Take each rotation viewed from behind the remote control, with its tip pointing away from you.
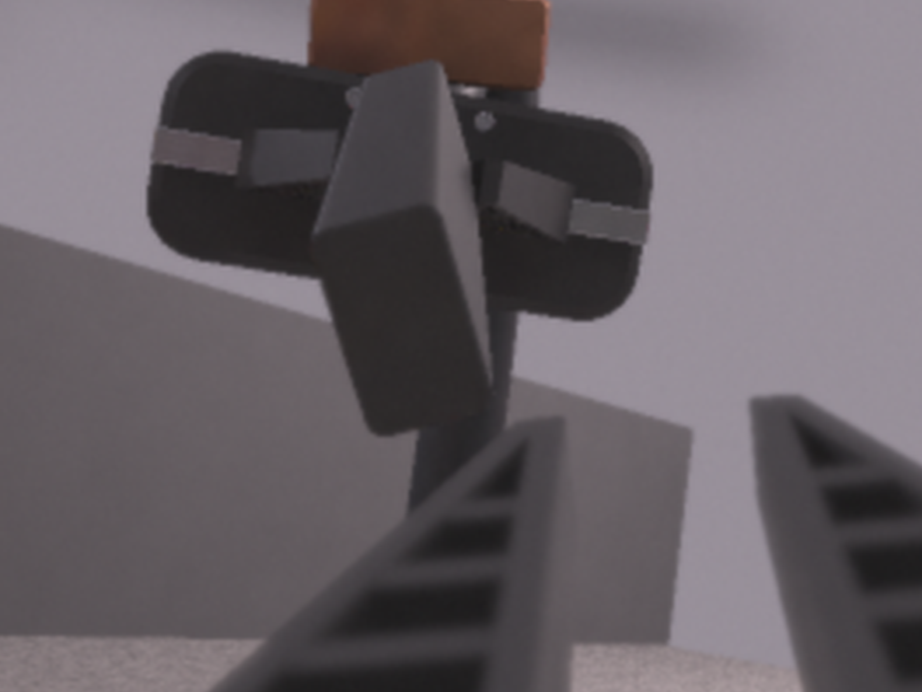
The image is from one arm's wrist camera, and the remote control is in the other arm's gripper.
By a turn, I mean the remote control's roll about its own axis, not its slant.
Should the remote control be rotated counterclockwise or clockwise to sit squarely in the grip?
Counterclockwise

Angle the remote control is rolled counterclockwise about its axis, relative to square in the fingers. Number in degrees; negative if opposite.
-25
